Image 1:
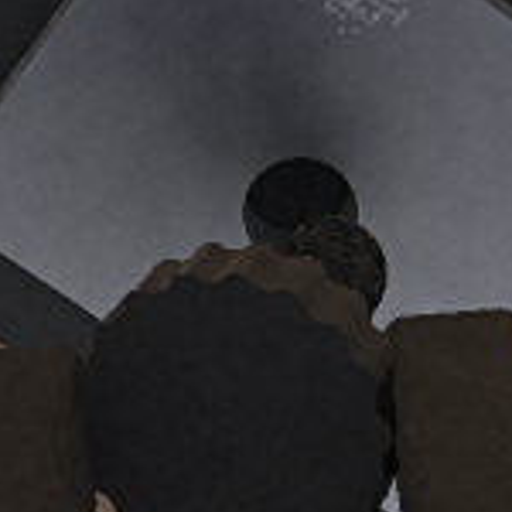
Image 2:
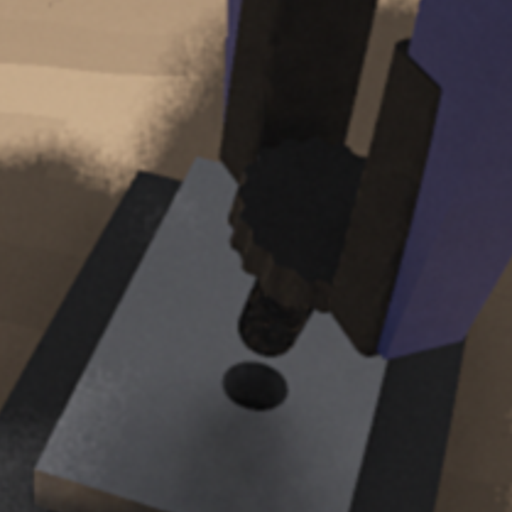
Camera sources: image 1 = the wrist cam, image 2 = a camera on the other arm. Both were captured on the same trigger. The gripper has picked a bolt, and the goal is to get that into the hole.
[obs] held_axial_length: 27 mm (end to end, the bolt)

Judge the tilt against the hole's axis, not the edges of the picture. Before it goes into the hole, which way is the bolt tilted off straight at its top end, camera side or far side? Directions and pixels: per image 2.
Camera side

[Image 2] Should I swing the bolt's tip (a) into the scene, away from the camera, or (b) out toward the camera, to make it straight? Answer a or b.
b

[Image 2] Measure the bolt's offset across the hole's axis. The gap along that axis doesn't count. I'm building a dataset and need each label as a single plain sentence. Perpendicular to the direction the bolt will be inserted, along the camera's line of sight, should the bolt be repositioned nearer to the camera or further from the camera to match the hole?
It should be repositioned nearer to the camera.

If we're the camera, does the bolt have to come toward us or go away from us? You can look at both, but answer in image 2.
toward us

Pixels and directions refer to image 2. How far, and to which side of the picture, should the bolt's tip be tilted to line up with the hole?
7° to the right

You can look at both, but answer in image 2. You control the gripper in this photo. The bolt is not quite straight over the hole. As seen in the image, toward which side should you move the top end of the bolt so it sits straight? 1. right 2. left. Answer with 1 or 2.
2
